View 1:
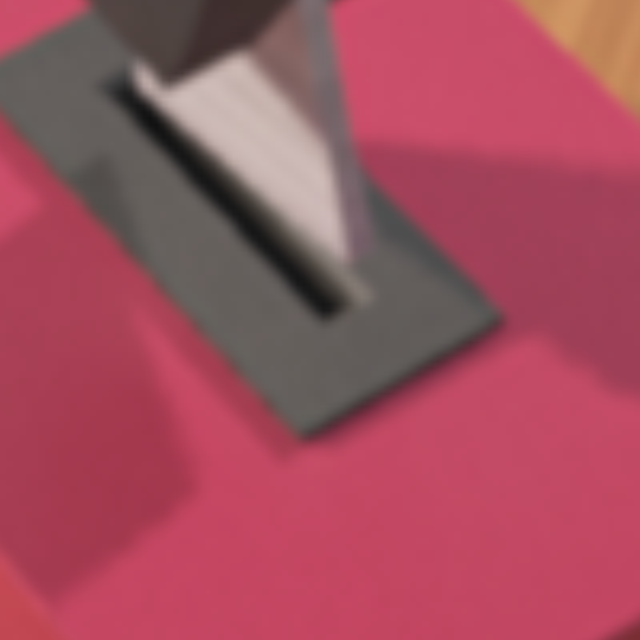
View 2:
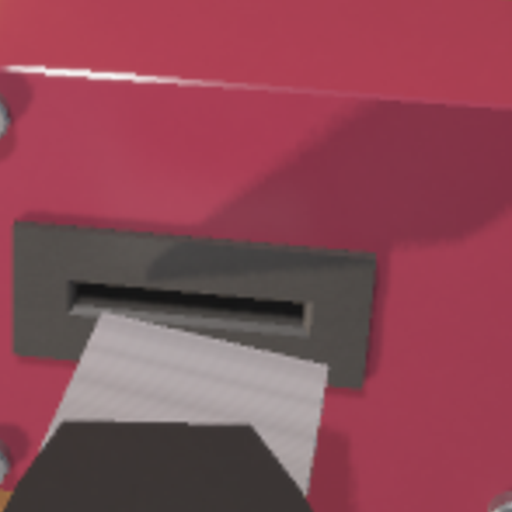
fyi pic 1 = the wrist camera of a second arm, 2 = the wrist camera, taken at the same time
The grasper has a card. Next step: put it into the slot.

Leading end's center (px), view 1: (254,167)
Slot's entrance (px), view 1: (230,190)
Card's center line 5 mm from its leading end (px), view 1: (243,112)
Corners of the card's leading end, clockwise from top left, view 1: (140,89), (165,74), (374,250), (348,266)
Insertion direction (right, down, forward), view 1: [0.03, 0.62, 0.78]
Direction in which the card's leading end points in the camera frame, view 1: [0.17, 0.71, 0.68]
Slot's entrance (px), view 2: (188,308)
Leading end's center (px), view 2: (212,345)
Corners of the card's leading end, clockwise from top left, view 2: (102,310), (328,364), (327,381), (102,326)
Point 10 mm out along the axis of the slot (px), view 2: (182,378)
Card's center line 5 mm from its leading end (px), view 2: (200,381)
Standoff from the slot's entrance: 5 mm
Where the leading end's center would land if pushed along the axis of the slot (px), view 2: (214,311)
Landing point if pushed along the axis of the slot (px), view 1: (254,216)
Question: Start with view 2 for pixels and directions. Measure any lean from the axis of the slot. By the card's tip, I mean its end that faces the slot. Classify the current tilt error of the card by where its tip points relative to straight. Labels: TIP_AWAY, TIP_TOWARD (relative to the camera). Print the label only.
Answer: TIP_TOWARD
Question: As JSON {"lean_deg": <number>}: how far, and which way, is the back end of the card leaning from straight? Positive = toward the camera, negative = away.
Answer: {"lean_deg": -3}
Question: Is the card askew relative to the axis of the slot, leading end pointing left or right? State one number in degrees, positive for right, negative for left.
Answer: 11
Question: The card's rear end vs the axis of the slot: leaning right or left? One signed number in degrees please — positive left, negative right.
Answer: 11
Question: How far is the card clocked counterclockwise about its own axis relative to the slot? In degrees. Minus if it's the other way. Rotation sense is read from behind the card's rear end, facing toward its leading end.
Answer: 0
